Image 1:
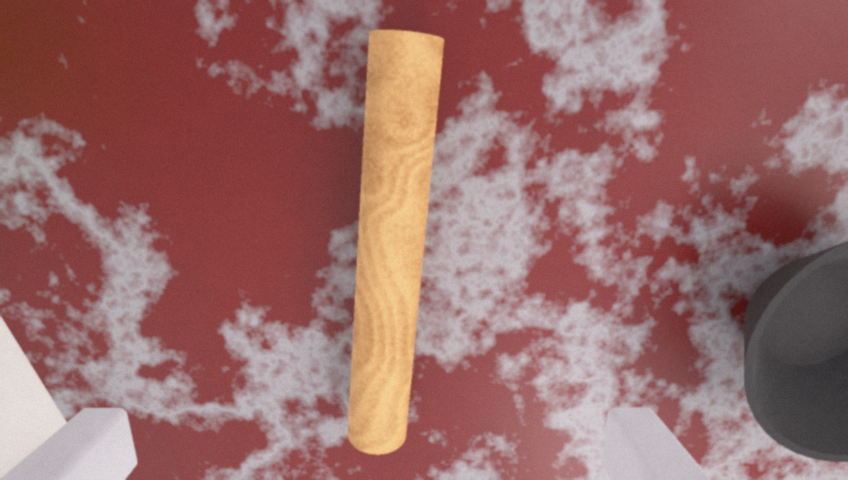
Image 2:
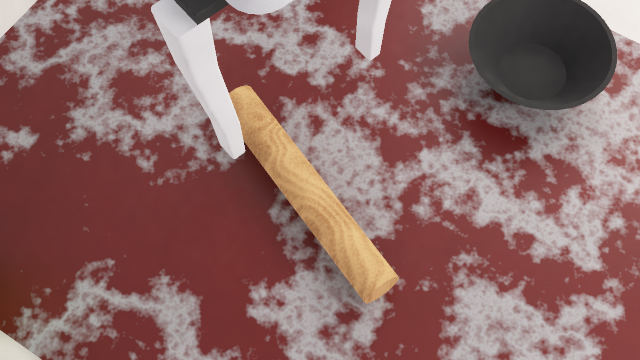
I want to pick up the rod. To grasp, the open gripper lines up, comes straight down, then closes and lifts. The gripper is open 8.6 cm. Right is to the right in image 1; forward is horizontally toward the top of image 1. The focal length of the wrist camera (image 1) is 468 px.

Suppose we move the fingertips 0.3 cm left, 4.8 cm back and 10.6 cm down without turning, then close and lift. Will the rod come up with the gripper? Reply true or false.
true
